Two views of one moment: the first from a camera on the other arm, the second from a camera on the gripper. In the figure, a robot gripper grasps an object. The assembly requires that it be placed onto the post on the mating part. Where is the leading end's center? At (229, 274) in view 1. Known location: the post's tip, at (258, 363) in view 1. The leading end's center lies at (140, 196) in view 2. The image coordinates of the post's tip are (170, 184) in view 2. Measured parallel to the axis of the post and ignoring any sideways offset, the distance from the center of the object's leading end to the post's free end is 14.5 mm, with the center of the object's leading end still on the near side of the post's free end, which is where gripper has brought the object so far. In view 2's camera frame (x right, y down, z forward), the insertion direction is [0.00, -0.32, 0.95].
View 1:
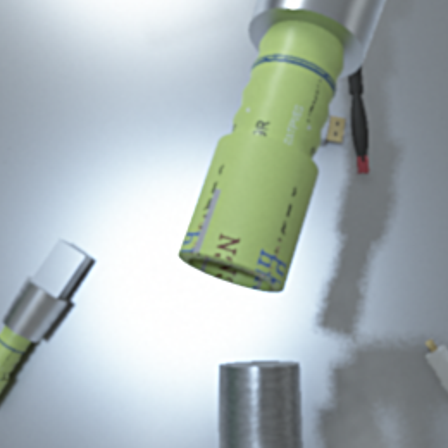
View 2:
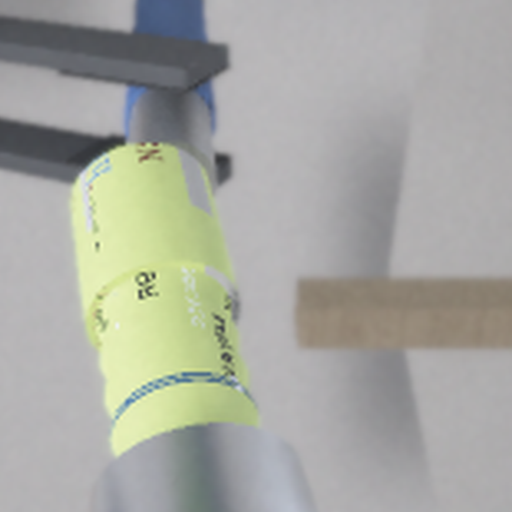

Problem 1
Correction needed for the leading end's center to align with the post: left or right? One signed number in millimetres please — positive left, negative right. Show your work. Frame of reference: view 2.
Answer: Leading end at (140, 196), post at (170, 184)
Gap along the axis ≈ 14.5 mm
Pushed straight on, it lands at (142, 155)
Its miss has a component of 28.5 px left
Scale that way ≈ 6.85 px/mm
Offset = 28.5 / 6.85 = 4.2 mm
Answer: -4.2

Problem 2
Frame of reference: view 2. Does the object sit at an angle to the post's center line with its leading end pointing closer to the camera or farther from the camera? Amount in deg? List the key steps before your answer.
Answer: Leading end at (140, 196)
30 mm back along its center line: (174, 372)
If it were straight, that would be at (134, 306)
The difference has a component of 73.8 px farther from the camera
At about 7.91 px/mm, that's 73.8 / 7.91 = 9.3 mm
Its back end leans asin(9.3 / 30) = 18° that way, so its leading end points closer to the camera
Answer: 18° closer

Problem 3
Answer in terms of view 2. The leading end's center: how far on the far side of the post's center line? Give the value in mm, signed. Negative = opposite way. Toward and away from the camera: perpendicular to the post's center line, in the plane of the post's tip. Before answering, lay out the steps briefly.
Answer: View 2: leading end at (140, 196), post at (170, 184)
View 1: leading end at (229, 274), post at (258, 363)
Let g be the gap along the axis, d the offset away from view 2's camera, and s the offset to the right in view 2
s ≈ -4.2 mm
In view 2 it looks 1.5 mm out along the axis: 0.39 g + 0.92 d + 0.03 s = 1.5
In view 1 it looks 14.1 mm out along the axis: 1.0 g + 0.08 s = 14.1
Solving: g = 14.4 mm, d = -4.4 mm
Answer: -4.4

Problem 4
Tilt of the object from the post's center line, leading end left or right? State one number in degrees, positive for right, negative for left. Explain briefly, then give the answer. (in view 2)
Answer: Leading end at (140, 196)
30 mm back along its center line: (174, 372)
If it were straight, that would be at (134, 306)
The difference has a component of 41.0 px right
At about 8.91 px/mm, that's 41.0 / 8.91 = 4.6 mm
Its back end leans asin(4.6 / 30) = 9° that way, so its leading end points left
Answer: -9

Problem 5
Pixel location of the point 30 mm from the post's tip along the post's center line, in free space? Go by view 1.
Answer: (255, 186)

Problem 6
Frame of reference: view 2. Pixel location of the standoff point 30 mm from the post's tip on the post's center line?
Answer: (171, 280)

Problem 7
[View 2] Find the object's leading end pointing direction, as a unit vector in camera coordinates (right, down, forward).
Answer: [-0.15, -0.60, 0.79]

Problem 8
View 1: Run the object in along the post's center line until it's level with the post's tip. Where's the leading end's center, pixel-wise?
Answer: (230, 365)

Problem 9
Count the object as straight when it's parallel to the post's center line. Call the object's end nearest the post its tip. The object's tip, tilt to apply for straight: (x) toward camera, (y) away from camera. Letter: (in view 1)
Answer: y

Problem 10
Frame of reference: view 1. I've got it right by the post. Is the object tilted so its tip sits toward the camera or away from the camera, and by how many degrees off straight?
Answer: Tip toward the camera, 8°
